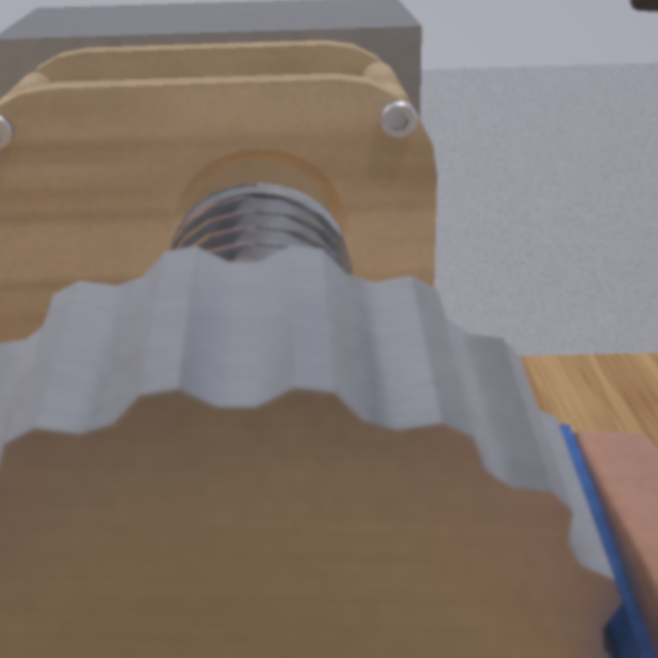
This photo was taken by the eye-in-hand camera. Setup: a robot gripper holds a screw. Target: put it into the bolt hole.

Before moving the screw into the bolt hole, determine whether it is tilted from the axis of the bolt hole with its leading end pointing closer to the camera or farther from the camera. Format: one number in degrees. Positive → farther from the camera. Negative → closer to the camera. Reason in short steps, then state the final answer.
Leading end at (259, 261)
50 mm back along its center line: (250, 631)
If it were straight, that would be at (253, 536)
The difference has a component of 101.7 px farther from the camera
At about 12.47 px/mm, that's 101.7 / 12.47 = 8.2 mm
Its back end leans asin(8.2 / 50) = 9° that way, so its leading end points closer to the camera
Answer: -9
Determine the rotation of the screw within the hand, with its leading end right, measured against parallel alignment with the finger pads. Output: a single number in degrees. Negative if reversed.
0
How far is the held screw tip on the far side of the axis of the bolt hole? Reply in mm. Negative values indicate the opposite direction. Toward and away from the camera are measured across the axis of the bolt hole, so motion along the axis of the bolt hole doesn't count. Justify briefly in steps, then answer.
Leading end at (259, 261), bolt hole at (260, 234)
Gap along the axis ≈ 32.7 mm
Pushed straight in, it lands at (260, 175)
Its miss has a component of 58.4 px closer to the camera
Scale that way ≈ 6.94 px/mm
Offset = 58.4 / 6.94 = 8.4 mm
Answer: -8.4
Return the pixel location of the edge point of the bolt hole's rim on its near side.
(261, 163)
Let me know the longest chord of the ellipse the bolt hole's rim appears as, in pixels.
148
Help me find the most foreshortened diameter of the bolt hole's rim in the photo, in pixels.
138
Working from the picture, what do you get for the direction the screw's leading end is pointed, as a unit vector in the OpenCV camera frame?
[0.00, -0.51, 0.86]
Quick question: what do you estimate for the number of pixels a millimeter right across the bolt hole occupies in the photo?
7.2
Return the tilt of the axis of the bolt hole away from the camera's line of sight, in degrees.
19
